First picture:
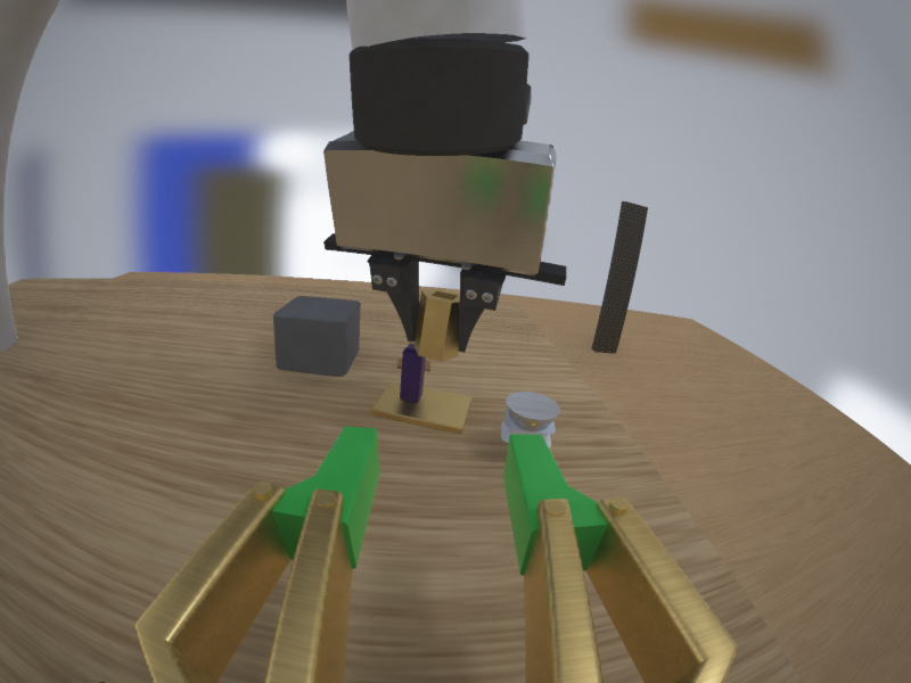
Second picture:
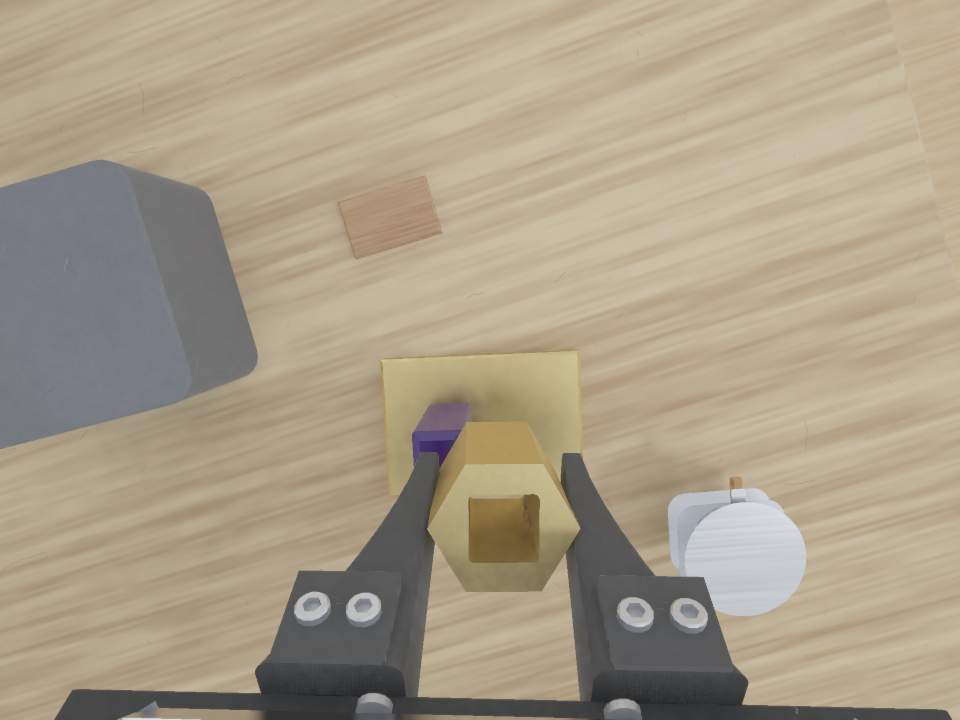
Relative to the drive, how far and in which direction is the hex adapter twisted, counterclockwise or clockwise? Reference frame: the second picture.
It's twisted 2.7° clockwise.

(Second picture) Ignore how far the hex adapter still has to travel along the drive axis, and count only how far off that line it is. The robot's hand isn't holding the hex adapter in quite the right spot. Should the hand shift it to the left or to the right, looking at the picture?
It should shift it to the left.

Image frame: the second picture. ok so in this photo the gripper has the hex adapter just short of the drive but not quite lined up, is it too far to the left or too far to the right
too far to the right

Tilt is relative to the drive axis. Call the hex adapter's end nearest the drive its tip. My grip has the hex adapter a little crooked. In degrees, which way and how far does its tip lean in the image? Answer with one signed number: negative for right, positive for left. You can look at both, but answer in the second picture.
2.7°

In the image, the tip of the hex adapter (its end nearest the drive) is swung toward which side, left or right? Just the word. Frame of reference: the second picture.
left

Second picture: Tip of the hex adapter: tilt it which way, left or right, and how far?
2.7° to the right
